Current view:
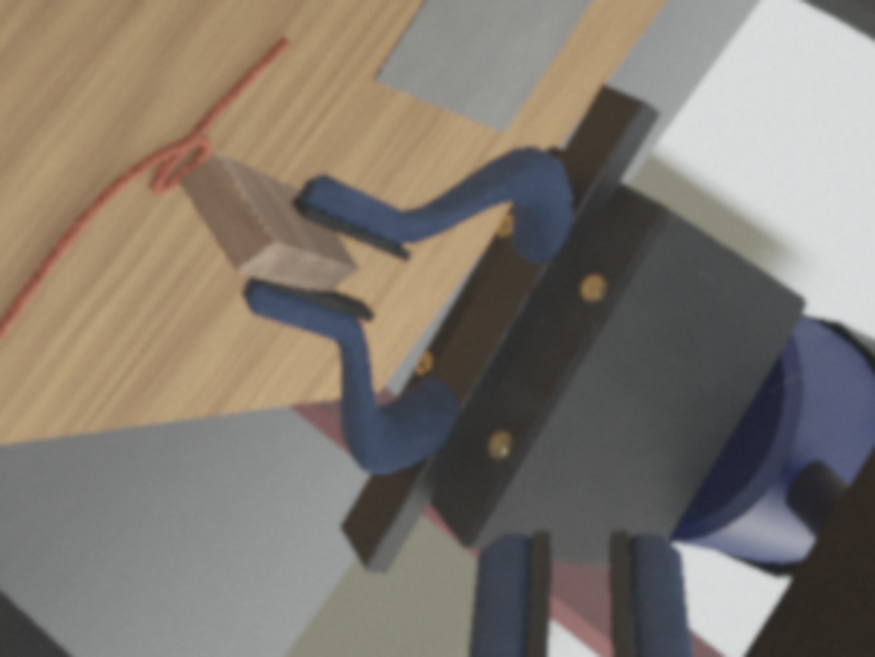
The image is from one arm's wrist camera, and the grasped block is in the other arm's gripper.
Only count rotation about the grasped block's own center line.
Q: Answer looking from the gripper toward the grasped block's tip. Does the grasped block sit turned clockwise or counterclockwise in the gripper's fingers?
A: Counterclockwise
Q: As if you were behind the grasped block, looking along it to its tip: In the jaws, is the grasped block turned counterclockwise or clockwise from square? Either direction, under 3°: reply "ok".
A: Counterclockwise
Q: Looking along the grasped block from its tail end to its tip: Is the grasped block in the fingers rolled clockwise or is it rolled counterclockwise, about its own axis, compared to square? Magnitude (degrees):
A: Counterclockwise, 21°
